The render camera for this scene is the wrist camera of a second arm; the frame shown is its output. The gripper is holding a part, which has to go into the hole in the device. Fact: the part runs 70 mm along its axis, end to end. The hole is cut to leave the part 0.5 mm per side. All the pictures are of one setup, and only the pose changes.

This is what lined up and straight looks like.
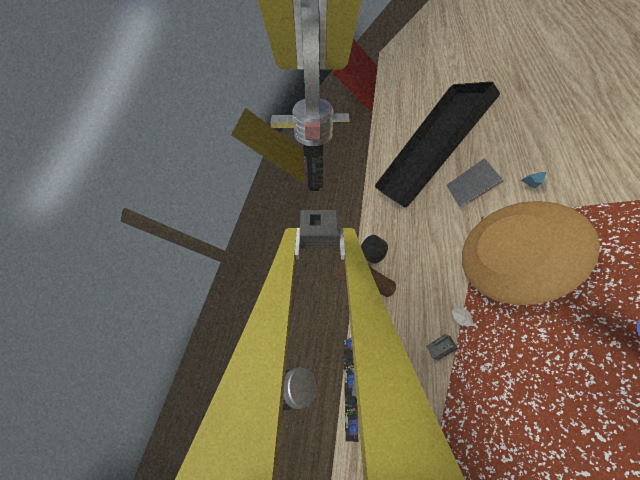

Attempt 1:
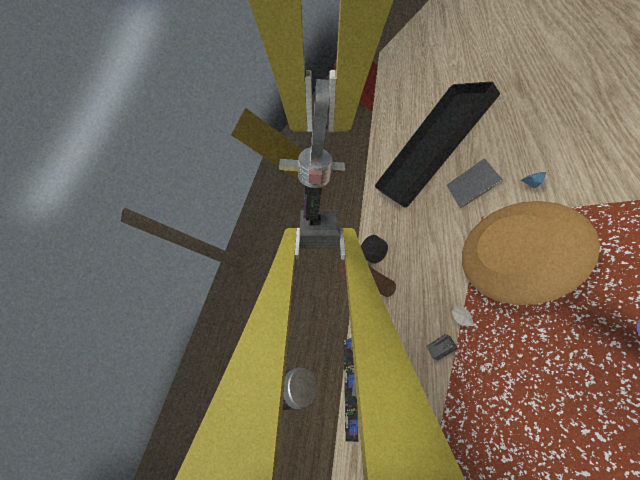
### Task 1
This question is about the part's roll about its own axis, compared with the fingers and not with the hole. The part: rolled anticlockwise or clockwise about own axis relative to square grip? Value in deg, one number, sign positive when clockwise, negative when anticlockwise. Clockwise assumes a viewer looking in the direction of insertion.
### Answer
0

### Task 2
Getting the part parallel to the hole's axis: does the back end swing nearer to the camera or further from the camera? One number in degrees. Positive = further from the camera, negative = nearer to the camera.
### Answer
-1

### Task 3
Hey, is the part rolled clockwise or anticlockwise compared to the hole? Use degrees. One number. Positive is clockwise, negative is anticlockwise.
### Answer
0

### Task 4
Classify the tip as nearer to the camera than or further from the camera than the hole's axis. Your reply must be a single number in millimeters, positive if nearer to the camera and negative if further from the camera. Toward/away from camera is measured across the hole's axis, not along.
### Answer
-0.2
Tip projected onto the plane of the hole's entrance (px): (310, 219)

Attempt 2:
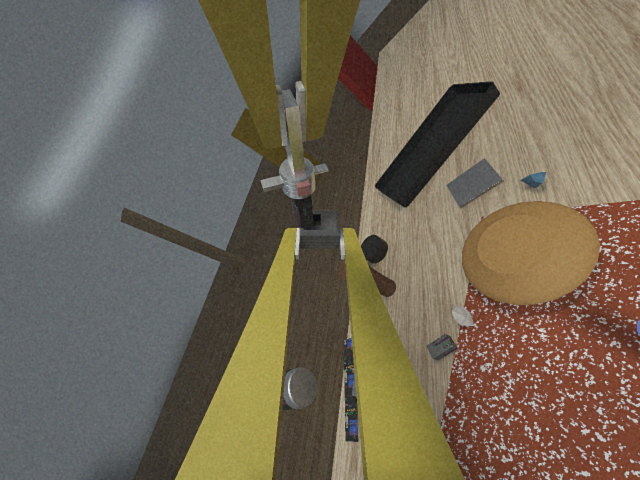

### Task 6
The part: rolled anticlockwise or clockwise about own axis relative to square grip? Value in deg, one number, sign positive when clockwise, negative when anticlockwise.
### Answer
0

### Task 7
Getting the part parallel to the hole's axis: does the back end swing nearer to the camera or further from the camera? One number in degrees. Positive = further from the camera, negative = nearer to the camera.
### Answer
+2

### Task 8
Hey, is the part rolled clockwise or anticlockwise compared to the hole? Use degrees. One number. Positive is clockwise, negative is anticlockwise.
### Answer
-19

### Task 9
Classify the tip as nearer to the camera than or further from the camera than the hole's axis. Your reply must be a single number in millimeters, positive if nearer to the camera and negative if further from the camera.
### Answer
+4.6
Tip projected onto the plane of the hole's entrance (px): (303, 226)

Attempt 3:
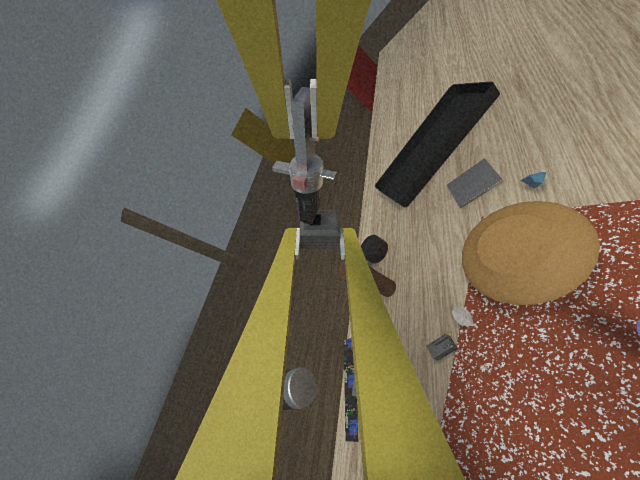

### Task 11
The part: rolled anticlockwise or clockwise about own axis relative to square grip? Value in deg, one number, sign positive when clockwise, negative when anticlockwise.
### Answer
+17

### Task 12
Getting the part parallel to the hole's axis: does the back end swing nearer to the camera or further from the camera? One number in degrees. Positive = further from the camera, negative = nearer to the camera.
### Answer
0

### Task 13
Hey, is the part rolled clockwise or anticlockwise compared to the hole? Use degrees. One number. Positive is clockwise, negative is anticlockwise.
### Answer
+17

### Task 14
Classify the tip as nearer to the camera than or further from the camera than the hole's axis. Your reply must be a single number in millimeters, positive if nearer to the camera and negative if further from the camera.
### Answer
+0.6
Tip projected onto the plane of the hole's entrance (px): (309, 220)

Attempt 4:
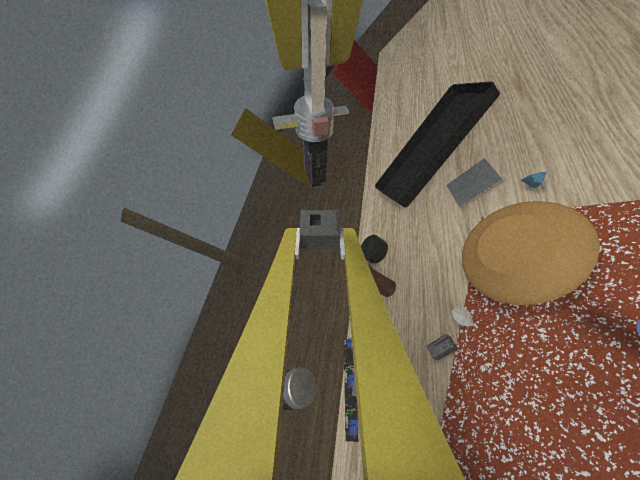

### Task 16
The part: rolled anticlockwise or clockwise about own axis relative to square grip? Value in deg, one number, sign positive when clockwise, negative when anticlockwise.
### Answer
0

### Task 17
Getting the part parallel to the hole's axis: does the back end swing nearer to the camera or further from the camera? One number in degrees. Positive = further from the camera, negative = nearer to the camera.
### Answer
+1

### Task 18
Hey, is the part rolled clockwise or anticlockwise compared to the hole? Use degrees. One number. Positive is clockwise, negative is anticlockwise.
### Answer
-15

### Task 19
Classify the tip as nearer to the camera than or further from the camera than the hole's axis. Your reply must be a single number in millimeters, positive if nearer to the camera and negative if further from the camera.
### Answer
-3.9
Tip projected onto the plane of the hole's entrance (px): (315, 214)

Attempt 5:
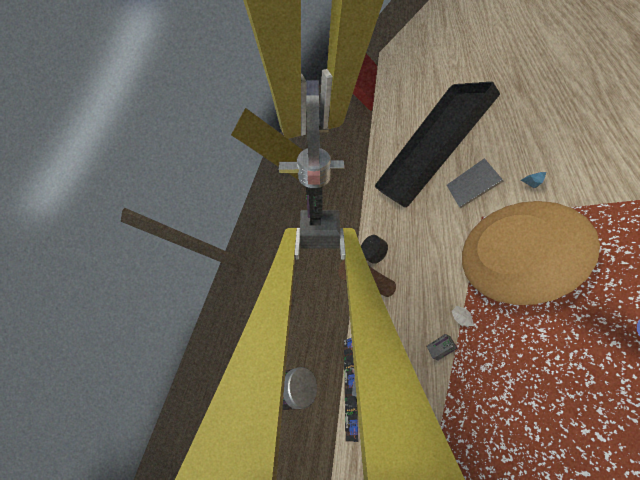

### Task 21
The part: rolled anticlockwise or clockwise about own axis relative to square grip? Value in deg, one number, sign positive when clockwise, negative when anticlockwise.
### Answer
+22

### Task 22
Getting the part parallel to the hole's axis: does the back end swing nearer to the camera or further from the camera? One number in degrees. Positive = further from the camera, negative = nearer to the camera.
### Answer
0

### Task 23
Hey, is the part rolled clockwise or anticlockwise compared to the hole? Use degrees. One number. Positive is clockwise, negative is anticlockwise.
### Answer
0

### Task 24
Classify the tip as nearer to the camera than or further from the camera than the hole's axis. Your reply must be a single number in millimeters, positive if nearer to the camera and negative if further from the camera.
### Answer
-1.4
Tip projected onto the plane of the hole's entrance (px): (315, 217)

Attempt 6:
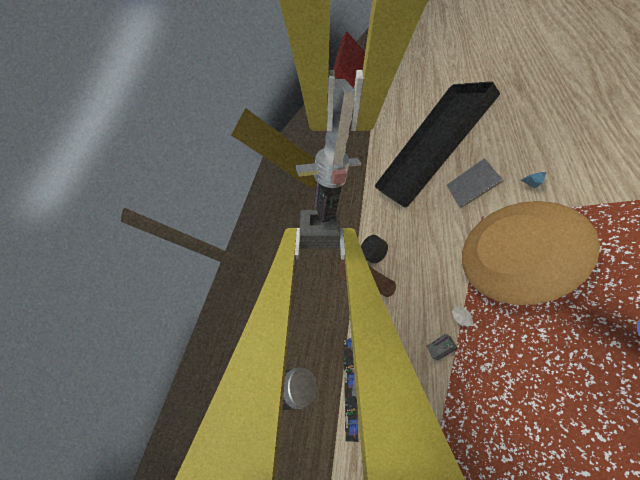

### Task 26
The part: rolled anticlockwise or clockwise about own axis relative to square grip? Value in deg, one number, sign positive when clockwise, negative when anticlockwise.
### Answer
-18

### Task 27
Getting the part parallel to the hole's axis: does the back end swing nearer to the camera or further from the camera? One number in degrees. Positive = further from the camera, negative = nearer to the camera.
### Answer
-3

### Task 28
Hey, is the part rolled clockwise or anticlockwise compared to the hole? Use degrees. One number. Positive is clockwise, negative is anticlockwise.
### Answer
-17

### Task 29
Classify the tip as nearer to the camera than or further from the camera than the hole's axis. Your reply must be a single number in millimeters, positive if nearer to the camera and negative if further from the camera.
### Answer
+1.1
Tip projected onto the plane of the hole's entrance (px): (323, 221)
